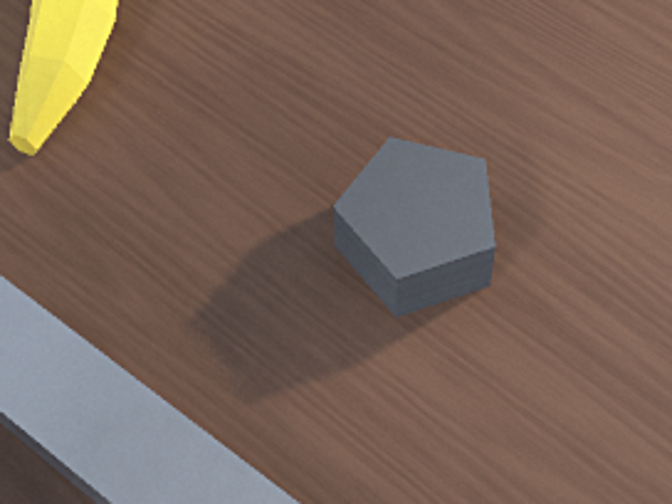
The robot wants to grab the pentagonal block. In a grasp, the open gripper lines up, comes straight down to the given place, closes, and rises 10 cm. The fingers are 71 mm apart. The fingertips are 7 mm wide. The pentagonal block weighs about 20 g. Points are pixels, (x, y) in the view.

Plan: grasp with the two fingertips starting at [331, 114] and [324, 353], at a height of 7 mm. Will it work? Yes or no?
No
